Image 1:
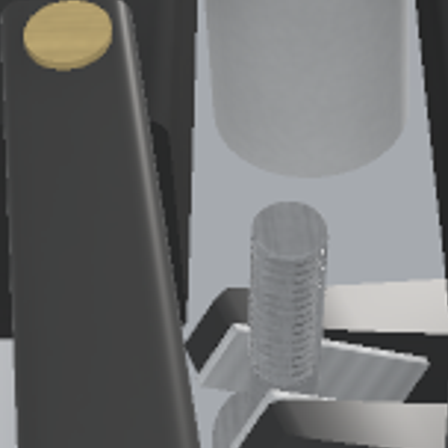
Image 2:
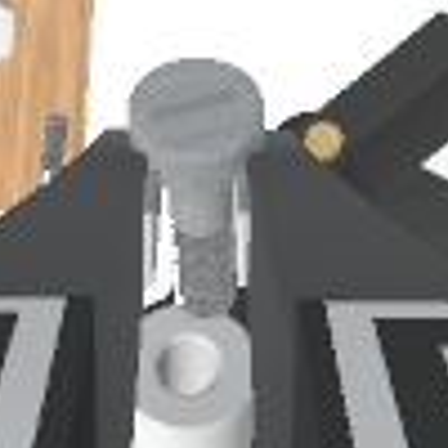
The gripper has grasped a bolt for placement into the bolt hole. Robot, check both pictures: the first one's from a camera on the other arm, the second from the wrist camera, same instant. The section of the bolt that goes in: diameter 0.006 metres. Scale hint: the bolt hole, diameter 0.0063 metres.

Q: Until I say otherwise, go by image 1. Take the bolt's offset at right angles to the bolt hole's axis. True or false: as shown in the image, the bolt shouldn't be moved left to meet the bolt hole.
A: True

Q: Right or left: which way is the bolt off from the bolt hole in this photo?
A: It's off to the left.

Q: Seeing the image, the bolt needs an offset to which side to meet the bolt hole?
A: The right

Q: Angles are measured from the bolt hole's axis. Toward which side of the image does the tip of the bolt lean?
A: Right

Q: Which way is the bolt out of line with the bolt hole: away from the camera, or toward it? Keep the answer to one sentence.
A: It is out of line toward the camera.

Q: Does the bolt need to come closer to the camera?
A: No.
